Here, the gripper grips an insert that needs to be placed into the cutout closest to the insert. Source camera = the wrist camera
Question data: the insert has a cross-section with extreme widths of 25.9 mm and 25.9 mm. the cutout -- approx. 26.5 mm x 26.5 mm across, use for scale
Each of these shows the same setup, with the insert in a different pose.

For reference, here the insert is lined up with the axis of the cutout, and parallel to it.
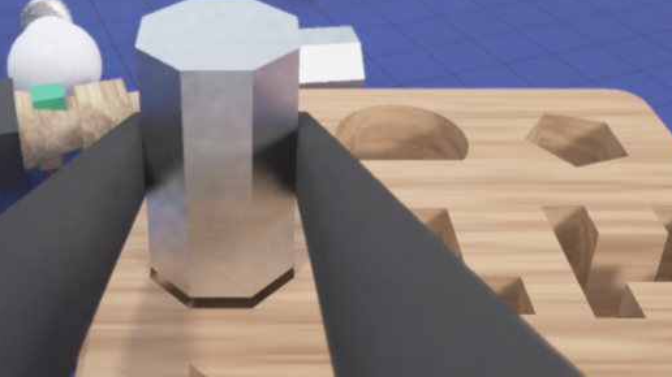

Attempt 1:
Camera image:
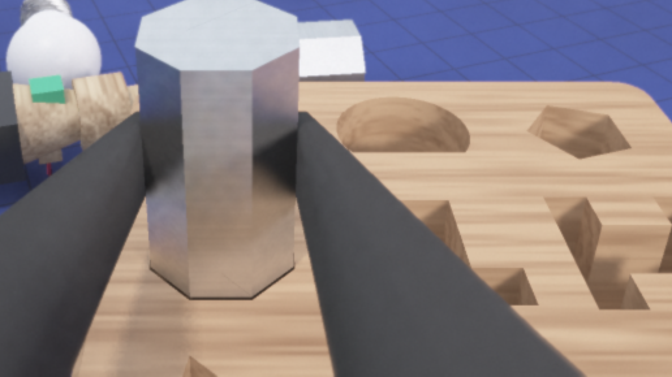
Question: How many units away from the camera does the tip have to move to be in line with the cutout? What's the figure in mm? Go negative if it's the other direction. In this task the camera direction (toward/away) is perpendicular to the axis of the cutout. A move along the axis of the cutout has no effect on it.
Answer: 0
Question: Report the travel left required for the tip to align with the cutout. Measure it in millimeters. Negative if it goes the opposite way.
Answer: 0
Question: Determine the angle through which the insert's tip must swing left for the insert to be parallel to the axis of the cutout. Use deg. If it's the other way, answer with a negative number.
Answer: 0
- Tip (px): (222, 246)
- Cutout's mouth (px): (222, 248)
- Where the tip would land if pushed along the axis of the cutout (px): (222, 247)

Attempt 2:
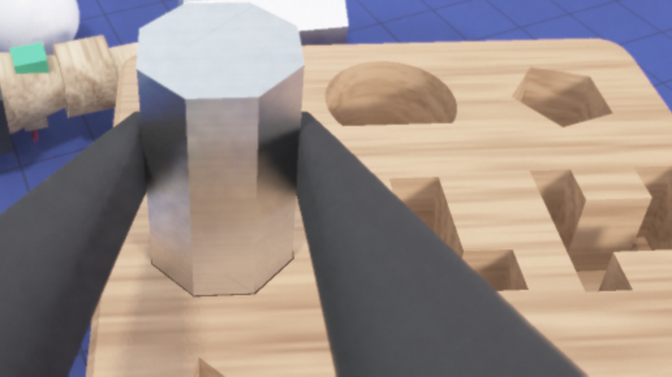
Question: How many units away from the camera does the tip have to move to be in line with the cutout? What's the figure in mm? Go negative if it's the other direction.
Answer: 0
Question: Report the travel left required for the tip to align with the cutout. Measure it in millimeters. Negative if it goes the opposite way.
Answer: 0
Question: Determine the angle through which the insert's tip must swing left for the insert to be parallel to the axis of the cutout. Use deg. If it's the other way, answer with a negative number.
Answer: 0
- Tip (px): (221, 238)
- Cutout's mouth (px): (222, 238)
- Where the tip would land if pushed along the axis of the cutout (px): (221, 239)

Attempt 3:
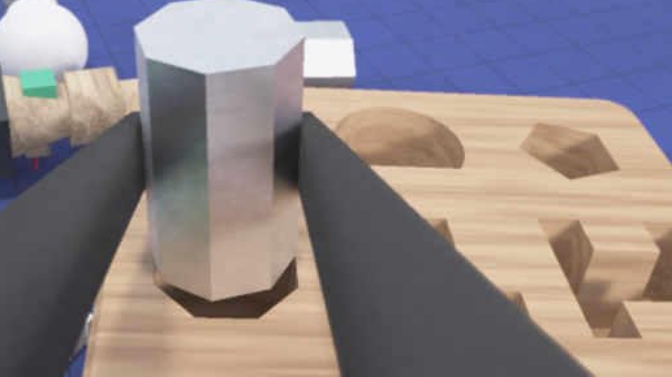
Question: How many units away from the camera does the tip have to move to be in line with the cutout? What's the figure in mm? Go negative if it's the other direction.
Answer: -2
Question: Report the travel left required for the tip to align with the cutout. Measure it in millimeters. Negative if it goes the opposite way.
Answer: -1
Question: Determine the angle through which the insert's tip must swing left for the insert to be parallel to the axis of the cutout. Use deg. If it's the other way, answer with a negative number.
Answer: 4
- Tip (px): (222, 246)
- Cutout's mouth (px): (225, 263)
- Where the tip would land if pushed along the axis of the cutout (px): (221, 256)

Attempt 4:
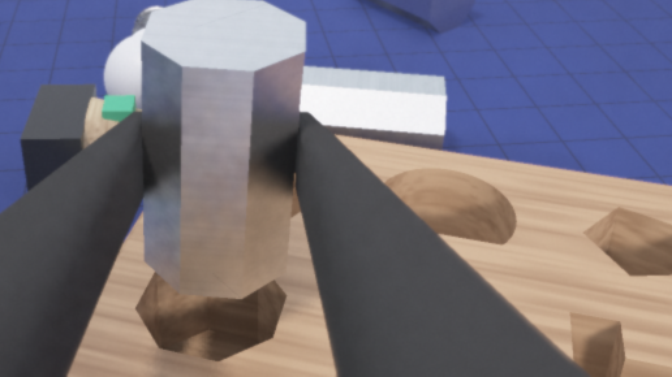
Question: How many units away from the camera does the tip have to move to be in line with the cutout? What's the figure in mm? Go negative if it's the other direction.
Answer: -4
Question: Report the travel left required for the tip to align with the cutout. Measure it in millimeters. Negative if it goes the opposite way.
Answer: 1
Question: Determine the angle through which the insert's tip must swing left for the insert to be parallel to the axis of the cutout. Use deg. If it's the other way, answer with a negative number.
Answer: -3
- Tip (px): (217, 247)
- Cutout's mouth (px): (211, 301)
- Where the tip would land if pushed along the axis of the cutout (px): (218, 286)

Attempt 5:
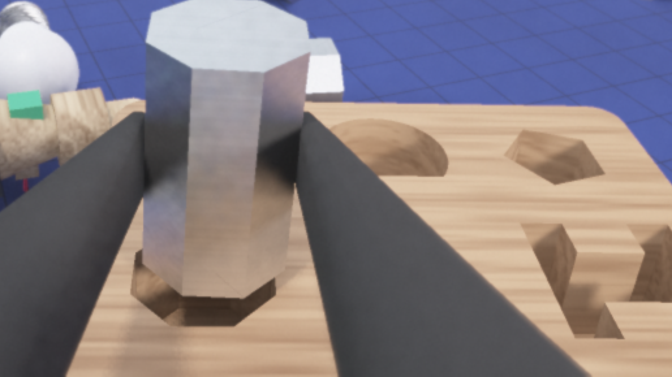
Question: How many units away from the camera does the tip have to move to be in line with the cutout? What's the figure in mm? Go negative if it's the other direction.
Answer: -2
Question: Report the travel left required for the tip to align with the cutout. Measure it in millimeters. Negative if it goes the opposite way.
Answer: 2
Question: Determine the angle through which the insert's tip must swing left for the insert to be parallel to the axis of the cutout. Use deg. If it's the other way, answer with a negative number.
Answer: -2
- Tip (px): (214, 246)
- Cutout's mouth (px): (203, 273)
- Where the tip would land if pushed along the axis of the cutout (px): (214, 264)

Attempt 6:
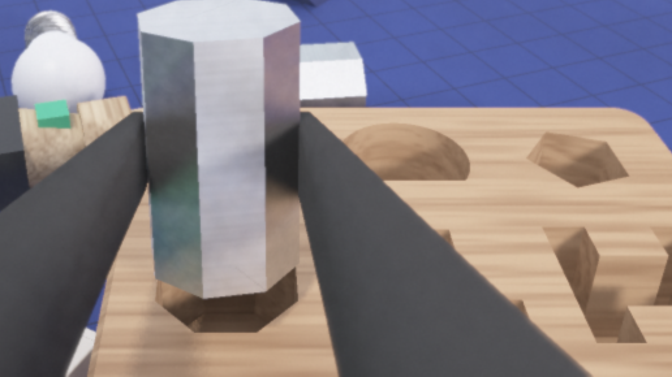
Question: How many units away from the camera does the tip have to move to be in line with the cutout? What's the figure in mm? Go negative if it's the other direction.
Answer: 2
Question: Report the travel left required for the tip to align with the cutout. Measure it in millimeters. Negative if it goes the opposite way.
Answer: -1
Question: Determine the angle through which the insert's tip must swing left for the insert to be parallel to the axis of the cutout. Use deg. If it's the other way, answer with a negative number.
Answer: 1
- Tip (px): (223, 254)
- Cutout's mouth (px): (227, 279)
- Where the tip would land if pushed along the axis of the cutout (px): (224, 289)

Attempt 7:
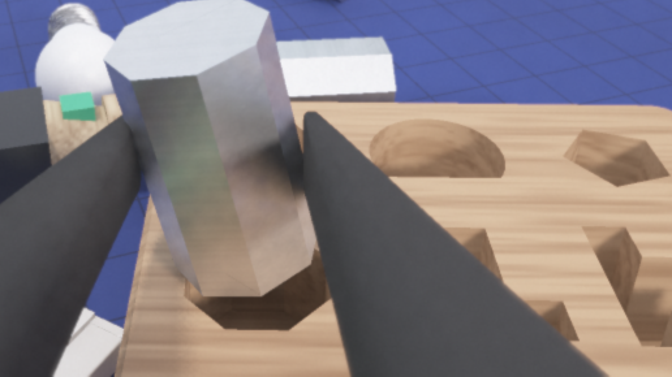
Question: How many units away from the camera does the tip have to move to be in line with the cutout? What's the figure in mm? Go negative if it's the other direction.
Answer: -4
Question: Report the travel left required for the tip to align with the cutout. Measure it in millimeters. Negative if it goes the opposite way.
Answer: -2
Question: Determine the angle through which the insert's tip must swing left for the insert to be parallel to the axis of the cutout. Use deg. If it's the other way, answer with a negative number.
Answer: 13
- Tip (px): (247, 244)
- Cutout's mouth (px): (257, 275)
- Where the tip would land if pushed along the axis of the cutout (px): (247, 262)
